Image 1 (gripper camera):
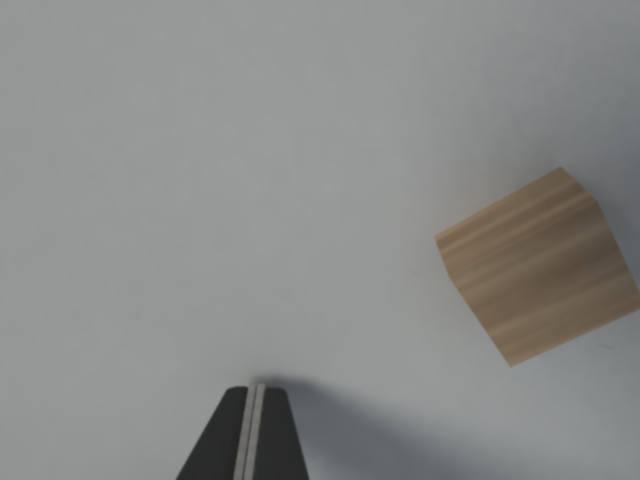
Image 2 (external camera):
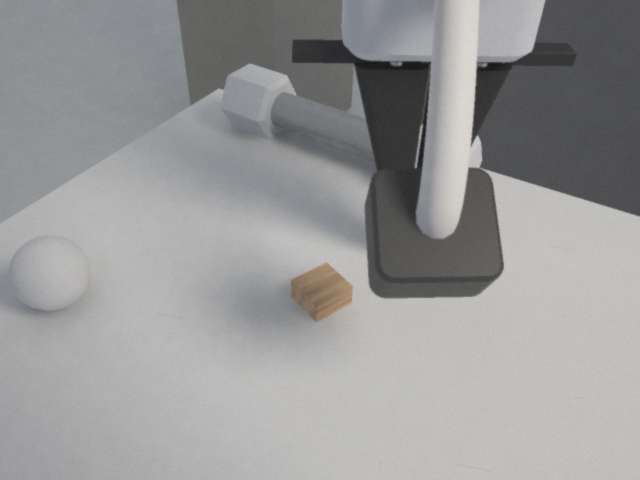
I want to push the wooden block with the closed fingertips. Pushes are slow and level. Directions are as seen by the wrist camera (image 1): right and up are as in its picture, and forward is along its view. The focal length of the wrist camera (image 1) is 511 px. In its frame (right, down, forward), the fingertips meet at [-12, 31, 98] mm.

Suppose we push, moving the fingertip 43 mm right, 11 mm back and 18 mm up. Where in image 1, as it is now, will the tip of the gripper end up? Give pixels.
[503, 315]

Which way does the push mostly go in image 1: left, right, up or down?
right

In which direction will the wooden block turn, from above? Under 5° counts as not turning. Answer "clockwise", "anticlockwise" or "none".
anticlockwise
